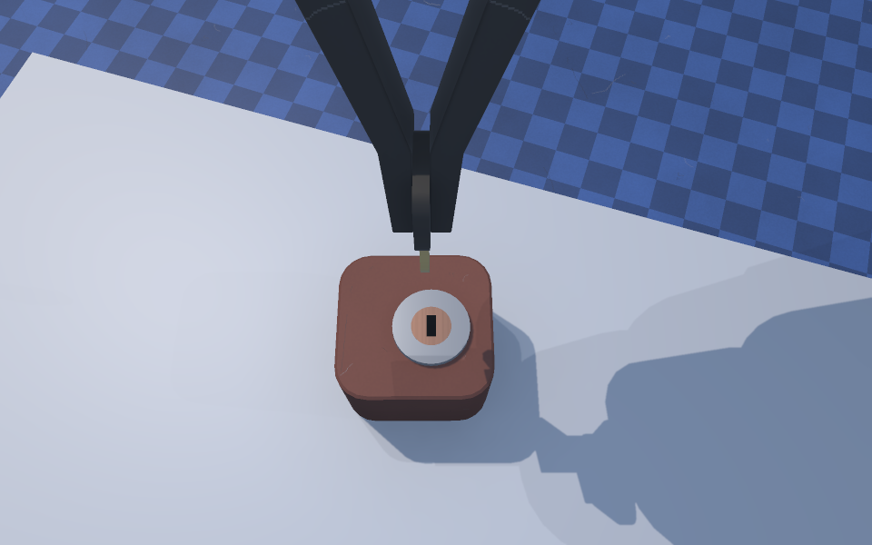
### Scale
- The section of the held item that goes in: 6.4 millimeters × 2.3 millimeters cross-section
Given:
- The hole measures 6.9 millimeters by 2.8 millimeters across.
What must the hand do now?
Shift the held item 1 mm to the right and 5 mm toward the viewer. Then push it straight in.
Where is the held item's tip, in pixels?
[425, 268]
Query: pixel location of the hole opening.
[431, 325]
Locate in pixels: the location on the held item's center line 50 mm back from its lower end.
[421, 166]
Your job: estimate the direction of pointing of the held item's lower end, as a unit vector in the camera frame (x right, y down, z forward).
[0.00, 0.39, 0.92]
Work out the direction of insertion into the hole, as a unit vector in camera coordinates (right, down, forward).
[0.00, 0.39, 0.92]
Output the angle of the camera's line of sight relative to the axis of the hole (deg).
18 deg
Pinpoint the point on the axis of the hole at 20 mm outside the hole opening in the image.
[430, 303]
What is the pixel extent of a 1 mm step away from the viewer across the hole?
3.1
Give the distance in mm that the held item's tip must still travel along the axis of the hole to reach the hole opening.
33 mm
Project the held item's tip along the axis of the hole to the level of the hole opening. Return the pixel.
[426, 310]
